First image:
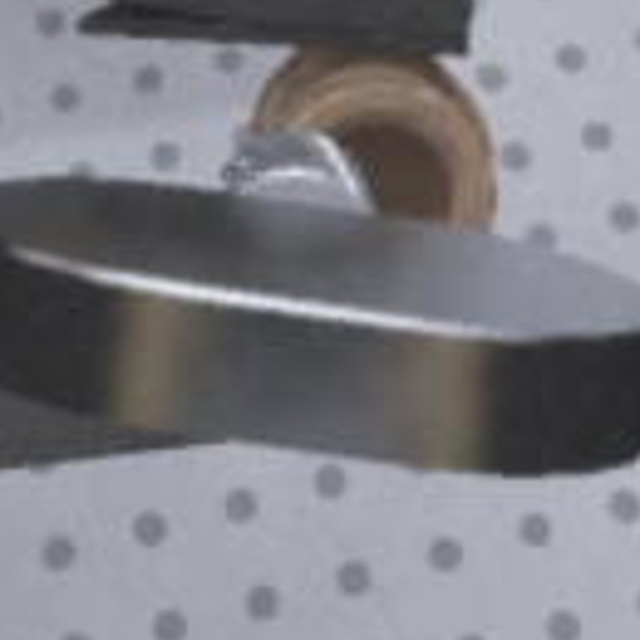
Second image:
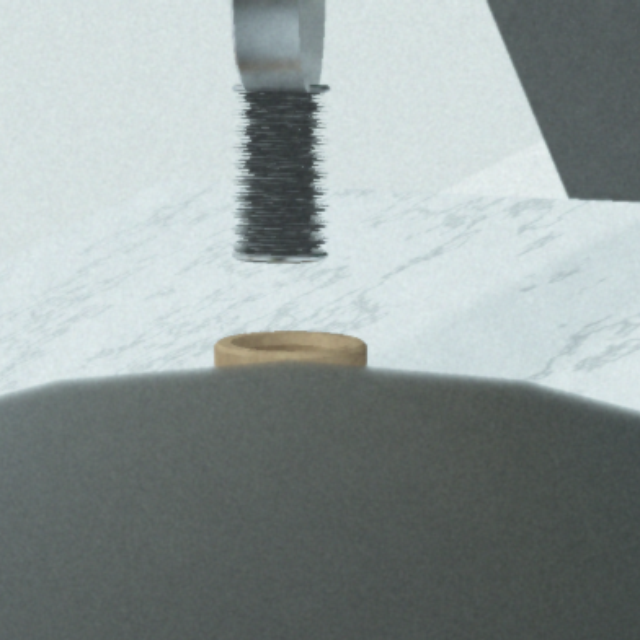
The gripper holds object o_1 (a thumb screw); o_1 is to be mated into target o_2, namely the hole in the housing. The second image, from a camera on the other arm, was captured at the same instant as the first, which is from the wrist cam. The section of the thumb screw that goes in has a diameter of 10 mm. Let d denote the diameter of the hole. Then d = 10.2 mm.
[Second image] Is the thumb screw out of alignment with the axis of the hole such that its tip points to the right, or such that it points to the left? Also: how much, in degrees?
1° left
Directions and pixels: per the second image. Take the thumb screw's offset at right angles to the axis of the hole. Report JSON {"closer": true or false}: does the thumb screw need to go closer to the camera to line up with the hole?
{"closer": false}
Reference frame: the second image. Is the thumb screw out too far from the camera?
No
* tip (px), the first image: (290, 201)
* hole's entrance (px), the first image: (381, 199)
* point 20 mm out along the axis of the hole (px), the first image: (402, 257)
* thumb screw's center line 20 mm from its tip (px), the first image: (296, 270)
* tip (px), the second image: (279, 258)
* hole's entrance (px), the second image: (290, 341)
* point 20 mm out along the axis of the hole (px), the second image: (290, 146)
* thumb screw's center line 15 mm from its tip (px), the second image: (281, 104)
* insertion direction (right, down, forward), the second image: [0.00, 0.97, 0.23]
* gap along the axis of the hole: 9.3 mm
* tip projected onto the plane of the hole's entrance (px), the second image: (280, 351)
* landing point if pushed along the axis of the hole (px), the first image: (288, 178)
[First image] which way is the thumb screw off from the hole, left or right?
left
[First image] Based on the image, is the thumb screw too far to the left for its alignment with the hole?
Yes
